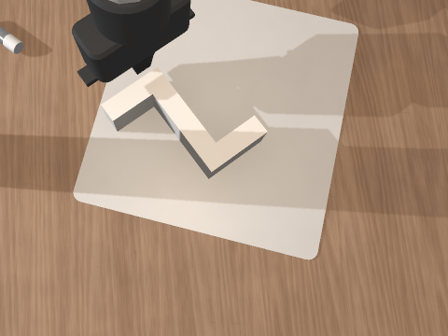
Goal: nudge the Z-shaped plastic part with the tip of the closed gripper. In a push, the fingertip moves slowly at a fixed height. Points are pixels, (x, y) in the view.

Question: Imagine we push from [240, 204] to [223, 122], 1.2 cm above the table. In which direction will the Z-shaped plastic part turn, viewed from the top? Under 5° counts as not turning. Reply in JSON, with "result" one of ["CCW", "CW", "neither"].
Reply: {"result": "CCW"}
